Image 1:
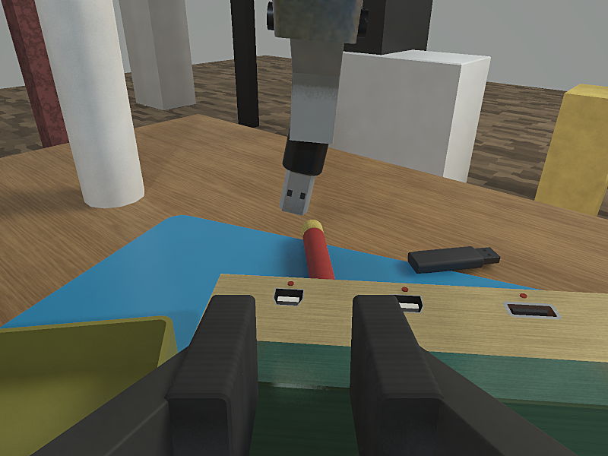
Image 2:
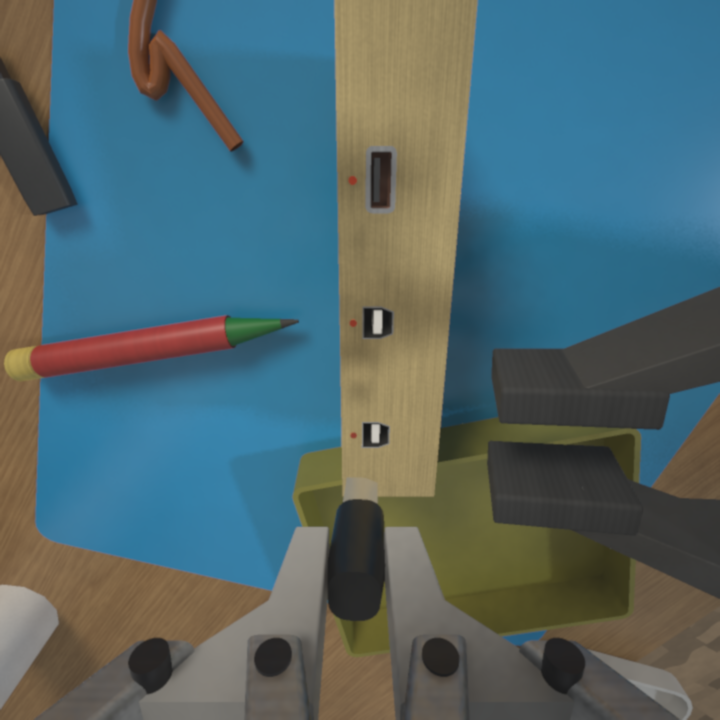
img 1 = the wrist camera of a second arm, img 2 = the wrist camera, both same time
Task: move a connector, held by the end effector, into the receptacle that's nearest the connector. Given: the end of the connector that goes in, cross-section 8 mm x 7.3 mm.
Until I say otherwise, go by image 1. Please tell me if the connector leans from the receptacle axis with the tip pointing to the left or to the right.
Left
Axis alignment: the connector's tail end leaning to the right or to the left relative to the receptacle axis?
Right
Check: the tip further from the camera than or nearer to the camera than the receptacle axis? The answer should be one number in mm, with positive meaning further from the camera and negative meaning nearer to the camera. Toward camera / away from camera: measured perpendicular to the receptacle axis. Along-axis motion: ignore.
4.2
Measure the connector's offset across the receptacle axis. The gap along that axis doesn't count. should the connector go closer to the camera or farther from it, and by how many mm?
closer to the camera, 4.2 mm
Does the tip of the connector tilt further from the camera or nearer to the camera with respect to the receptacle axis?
Nearer
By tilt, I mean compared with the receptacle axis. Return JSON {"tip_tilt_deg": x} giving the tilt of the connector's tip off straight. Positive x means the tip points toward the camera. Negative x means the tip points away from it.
{"tip_tilt_deg": 2}
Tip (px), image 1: [293, 208]
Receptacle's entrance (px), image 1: [288, 297]
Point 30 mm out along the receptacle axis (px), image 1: [287, 205]
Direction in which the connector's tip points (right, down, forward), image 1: [-0.21, 0.88, 0.43]
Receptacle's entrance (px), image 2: [375, 435]
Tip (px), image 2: [362, 492]
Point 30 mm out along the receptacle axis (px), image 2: [381, 504]
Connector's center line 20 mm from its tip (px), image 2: [358, 544]
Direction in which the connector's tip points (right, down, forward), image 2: [0.05, -0.19, 0.98]
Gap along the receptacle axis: 27.2 mm
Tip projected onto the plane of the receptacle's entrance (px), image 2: [361, 431]
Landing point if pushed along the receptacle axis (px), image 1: [293, 288]
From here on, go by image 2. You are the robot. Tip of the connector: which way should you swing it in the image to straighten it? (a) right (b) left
b
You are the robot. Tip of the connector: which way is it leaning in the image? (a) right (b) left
a
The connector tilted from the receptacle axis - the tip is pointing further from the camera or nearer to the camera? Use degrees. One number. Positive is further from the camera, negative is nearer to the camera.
11
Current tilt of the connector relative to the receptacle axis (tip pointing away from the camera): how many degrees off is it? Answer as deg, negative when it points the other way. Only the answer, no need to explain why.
11
